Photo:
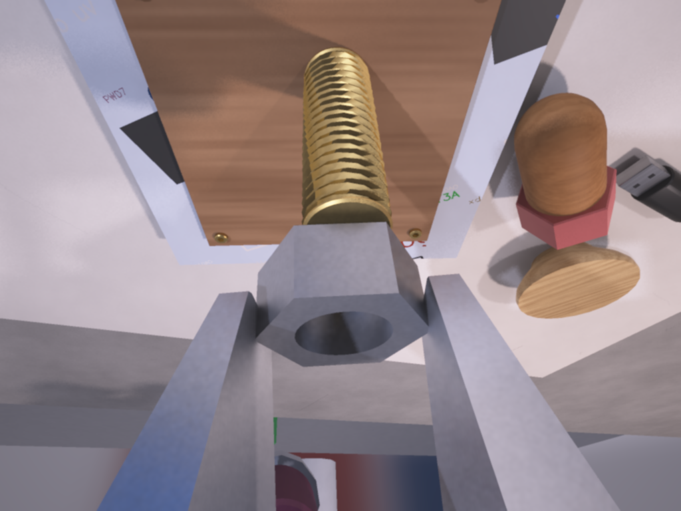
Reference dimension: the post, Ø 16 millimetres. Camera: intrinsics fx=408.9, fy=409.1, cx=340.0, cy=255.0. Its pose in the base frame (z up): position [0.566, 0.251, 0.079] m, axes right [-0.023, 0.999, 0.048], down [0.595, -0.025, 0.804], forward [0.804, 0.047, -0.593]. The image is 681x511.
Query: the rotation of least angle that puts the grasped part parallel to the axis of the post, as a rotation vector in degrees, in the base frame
[1, 0, 0]
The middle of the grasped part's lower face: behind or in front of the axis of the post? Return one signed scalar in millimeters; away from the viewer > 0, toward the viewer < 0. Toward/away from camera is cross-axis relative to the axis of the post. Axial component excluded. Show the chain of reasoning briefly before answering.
Leading end at (338, 267), post at (348, 231)
Gap along the axis ≈ 1.5 mm
Pushed straight on, it lands at (338, 261)
Its miss has a component of 29.0 px away from the viewer
Scale that way ≈ 3.4 px/mm
Offset = 29.0 / 3.4 = 8.5 mm
Answer: 8.5
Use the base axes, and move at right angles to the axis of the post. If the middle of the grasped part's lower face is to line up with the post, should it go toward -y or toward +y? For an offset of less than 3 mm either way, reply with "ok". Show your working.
Move to the right ≈ 2.1 mm, along [-0.07, 1.00, 0.00]
Move away from the viewer ≈ -8.5 mm, along [1.00, 0.07, 0.00]
y: 2.1 × 1.0 + -8.5 × 0.07 = 1.5 mm
Answer: ok
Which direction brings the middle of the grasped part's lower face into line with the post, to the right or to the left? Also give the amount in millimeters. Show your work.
Leading end at (338, 267), post at (348, 231)
Gap along the axis ≈ 1.5 mm
Pushed straight on, it lands at (338, 261)
Its miss has a component of 11.7 px to the left
Scale that way ≈ 5.59 px/mm
Offset = 11.7 / 5.59 = 2.1 mm
Answer: right, 2.1 mm
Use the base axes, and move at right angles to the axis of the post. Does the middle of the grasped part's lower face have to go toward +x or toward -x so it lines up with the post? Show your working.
Move to the right ≈ 2.1 mm, along [-0.07, 1.00, 0.00]
Move away from the viewer ≈ -8.5 mm, along [1.00, 0.07, 0.00]
x: 2.1 × -0.07 + -8.5 × 1.0 = -8.6 mm
Answer: -x
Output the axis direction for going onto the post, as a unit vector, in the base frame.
[0.00, 0.00, -1.00]
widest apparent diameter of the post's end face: 85 px
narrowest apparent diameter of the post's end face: 54 px
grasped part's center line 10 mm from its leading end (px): (342, 316)
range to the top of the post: 7.0 cm
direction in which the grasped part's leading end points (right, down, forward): [-0.07, -0.80, 0.59]
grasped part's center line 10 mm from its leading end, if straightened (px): (341, 316)
